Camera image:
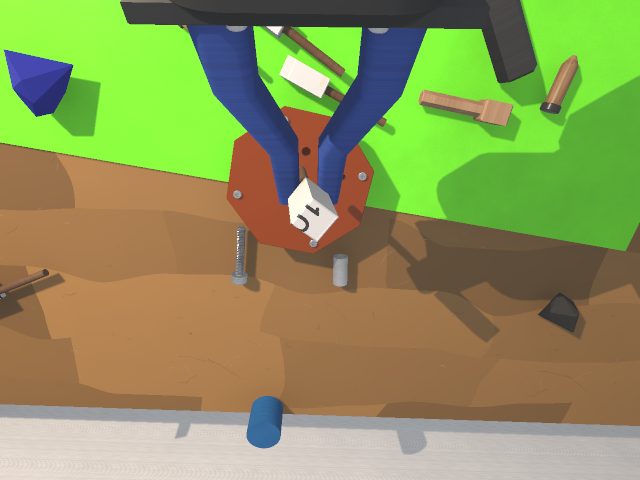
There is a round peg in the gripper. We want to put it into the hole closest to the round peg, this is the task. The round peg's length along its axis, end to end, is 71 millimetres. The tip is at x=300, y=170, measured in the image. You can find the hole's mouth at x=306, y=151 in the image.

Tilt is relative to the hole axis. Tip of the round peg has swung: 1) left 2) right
1
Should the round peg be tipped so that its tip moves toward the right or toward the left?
Its tip should move toward the right.
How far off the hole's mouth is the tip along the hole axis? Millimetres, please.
Hard to tell when looking along the axis: about 16 to 40 mm. A look from the side would settle it.
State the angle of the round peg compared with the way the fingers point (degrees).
62
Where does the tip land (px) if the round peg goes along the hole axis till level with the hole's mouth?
x=302, y=162
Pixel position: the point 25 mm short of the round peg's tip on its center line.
x=304, y=184
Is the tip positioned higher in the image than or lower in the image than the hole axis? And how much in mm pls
6.2 mm lower
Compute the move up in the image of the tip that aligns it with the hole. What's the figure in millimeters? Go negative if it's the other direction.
6.2
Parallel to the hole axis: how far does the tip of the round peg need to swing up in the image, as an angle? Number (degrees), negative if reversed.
-5
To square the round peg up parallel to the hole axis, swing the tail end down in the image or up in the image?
up
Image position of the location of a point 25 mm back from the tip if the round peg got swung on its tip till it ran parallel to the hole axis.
x=299, y=179
